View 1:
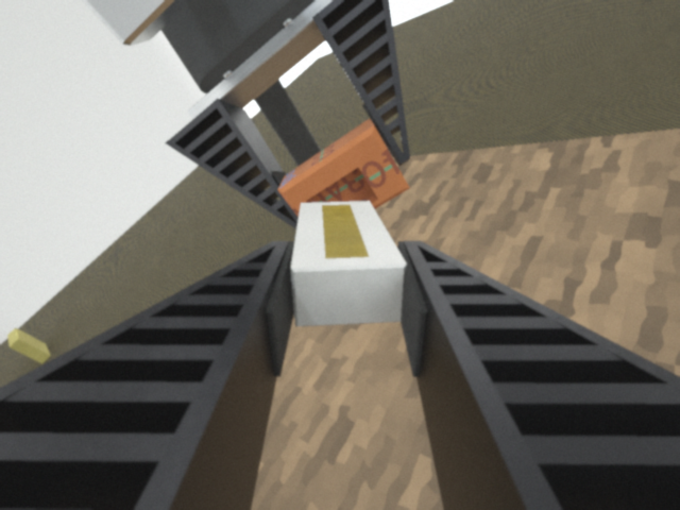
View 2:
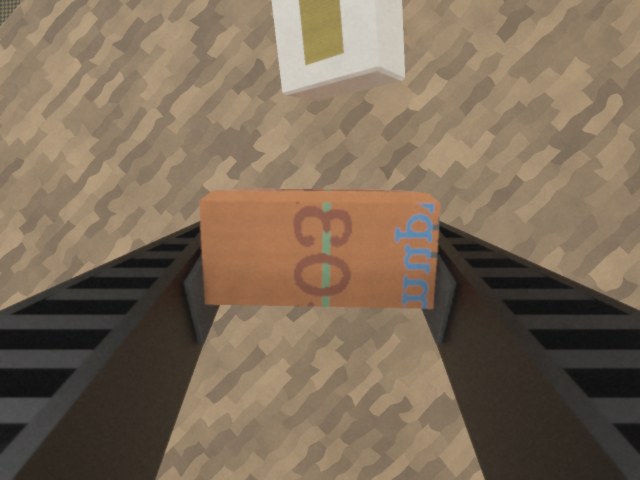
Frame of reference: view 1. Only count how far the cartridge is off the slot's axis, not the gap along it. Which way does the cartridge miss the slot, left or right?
left

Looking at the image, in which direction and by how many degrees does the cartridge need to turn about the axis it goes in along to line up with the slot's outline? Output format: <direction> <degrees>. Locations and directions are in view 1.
counterclockwise 32.6

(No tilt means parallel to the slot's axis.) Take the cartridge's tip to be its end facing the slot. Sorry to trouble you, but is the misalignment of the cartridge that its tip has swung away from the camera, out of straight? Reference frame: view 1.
Yes

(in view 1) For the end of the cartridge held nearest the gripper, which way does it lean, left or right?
right

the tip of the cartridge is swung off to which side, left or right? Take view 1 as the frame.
left

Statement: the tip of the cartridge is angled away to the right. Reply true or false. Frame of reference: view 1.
false
